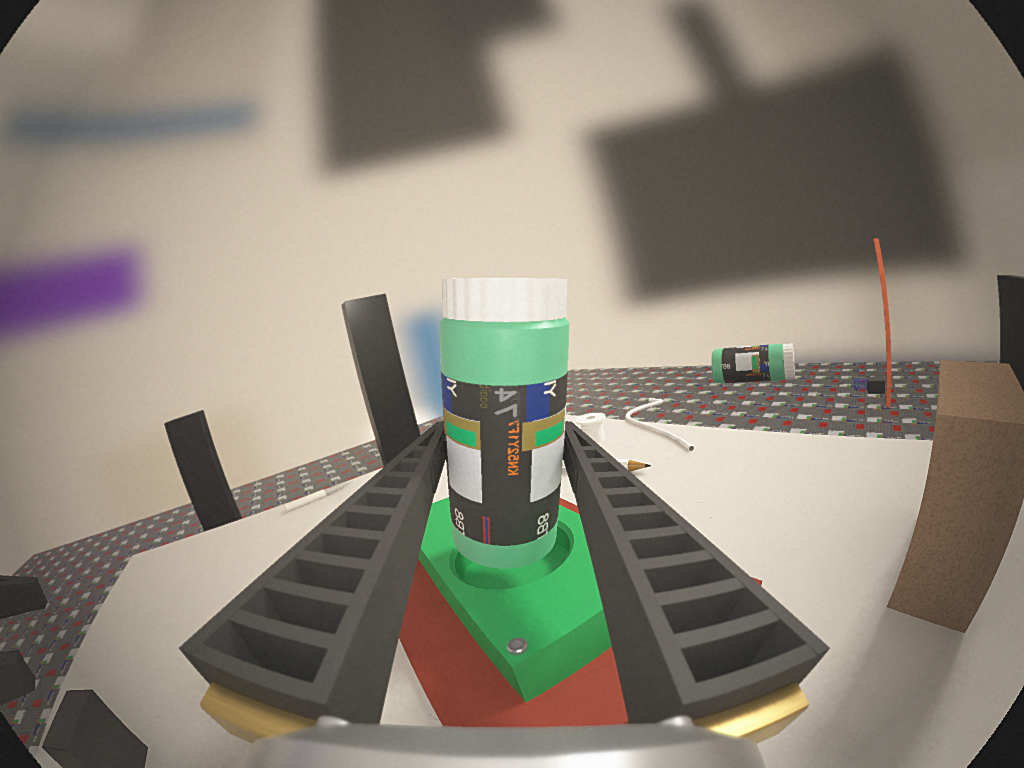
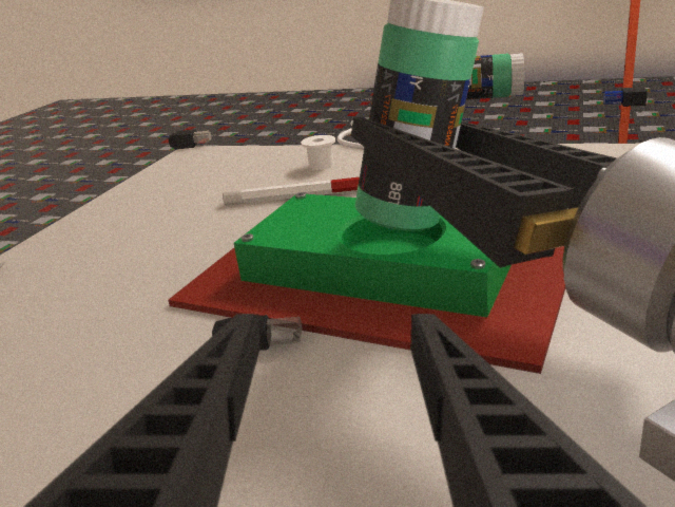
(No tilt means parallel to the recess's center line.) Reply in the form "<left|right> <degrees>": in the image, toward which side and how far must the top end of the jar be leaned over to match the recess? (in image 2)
left 14
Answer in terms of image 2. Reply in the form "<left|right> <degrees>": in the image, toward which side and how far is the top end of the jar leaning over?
right 14
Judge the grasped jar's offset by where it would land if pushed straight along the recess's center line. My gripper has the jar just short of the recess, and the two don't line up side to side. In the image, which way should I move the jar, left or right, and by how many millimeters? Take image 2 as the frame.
Left, 3.1 mm
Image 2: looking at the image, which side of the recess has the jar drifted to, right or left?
right
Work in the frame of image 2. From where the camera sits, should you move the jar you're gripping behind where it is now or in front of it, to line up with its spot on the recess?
Behind
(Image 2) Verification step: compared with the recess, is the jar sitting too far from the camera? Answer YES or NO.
NO
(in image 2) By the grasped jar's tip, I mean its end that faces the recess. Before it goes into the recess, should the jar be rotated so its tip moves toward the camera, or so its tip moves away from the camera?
It should be rotated so its tip moves away from the camera.
